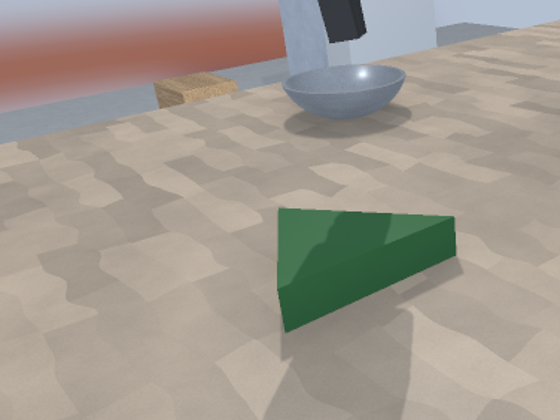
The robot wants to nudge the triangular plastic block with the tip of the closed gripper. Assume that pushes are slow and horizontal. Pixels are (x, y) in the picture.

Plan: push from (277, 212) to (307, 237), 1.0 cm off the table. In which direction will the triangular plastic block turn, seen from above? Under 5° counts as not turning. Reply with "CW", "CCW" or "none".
CCW
